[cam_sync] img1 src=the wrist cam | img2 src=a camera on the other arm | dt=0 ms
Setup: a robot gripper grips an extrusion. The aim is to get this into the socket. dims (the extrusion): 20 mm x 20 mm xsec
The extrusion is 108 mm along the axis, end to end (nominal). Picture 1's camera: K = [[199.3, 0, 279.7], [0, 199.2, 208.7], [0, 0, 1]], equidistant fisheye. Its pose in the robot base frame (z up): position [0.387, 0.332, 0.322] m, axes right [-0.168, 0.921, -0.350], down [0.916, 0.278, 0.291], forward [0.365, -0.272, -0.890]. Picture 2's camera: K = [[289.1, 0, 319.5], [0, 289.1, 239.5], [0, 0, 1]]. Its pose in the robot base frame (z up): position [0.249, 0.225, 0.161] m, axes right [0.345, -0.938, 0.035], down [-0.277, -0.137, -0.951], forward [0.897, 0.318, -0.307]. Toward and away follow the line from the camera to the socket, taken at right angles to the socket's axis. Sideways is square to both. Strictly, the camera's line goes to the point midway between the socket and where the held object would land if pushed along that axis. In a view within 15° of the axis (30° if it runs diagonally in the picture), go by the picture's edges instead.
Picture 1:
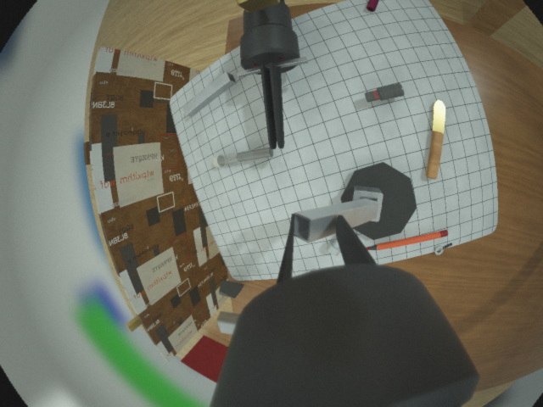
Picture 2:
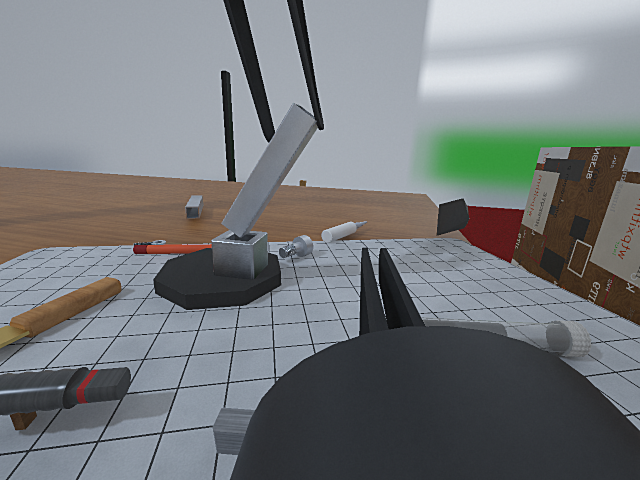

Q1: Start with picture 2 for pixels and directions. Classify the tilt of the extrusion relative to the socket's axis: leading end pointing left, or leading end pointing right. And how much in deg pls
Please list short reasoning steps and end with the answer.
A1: Leading end at (236, 227)
50 mm back along its center line: (266, 179)
If it were straight, that would be at (232, 166)
The difference has a component of 32.0 px right
At about 1.31 px/mm, that's 32.0 / 1.31 = 24.4 mm
Its tail end leans asin(24.4 / 50) = 29° that way, so its leading end points left
=> Left, 29 degrees
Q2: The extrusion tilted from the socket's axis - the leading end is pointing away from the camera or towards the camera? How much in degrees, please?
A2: Away, 19 degrees
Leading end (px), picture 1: (370, 208)
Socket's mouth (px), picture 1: (367, 206)
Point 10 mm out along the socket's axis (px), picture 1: (367, 208)
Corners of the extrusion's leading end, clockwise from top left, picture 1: (364, 198), (378, 202), (376, 219), (362, 214)
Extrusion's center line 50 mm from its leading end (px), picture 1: (345, 215)
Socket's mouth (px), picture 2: (240, 236)
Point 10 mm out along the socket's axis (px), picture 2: (240, 224)
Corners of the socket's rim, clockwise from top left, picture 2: (223, 238), (234, 231), (256, 233), (247, 240)
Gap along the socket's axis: 7.6 mm
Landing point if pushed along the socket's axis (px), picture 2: (236, 235)
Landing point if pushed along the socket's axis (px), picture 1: (369, 206)
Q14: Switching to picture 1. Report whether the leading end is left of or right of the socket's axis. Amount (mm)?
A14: Right, 3.2 mm
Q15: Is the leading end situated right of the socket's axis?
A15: Yes
